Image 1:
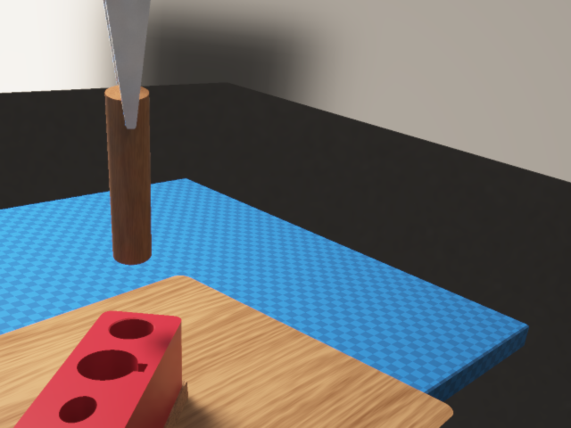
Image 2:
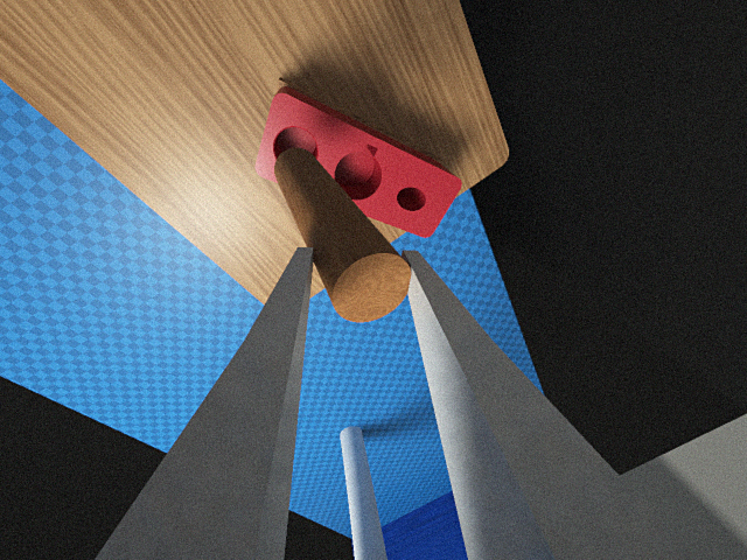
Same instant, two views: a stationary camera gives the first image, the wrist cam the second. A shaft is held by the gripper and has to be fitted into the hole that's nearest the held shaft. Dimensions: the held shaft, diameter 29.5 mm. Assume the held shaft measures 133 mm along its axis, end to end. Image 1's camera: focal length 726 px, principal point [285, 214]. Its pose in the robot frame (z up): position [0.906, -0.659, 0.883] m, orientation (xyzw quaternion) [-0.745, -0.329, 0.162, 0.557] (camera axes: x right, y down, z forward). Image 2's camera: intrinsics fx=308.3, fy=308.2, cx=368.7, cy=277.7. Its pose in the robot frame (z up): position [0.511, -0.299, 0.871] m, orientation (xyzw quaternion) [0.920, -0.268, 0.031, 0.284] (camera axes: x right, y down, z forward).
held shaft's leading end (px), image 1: [132, 254]
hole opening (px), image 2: [296, 150]
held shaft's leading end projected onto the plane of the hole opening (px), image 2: [298, 147]
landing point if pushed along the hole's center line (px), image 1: [134, 328]
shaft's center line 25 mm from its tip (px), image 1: [131, 226]
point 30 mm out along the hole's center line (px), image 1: [130, 294]
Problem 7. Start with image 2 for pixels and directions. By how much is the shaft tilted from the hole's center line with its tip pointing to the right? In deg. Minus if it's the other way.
-12
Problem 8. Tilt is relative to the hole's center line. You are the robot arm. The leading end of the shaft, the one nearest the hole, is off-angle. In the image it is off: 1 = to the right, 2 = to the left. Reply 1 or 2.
2
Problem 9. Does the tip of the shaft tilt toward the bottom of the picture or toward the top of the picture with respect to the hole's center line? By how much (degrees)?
up, 2°
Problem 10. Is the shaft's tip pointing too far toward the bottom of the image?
No
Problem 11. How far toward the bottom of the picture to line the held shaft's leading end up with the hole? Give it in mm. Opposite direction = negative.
2.1
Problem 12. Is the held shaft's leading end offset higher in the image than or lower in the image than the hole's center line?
higher
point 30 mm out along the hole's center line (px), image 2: [295, 160]
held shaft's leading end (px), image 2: [297, 171]
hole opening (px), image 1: [131, 328]
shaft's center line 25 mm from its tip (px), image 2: [305, 183]
